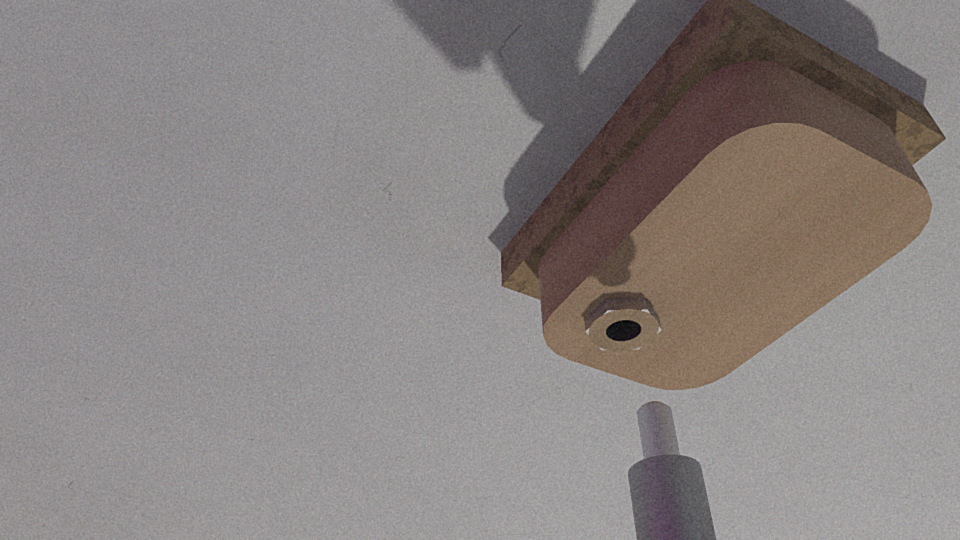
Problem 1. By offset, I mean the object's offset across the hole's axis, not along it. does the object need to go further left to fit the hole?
yes

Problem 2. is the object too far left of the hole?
no

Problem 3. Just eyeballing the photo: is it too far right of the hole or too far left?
It's too far right.

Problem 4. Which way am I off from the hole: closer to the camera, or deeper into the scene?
Closer to the camera.

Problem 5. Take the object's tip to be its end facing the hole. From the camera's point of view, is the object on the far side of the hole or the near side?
The near side

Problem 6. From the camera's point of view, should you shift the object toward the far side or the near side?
The far side
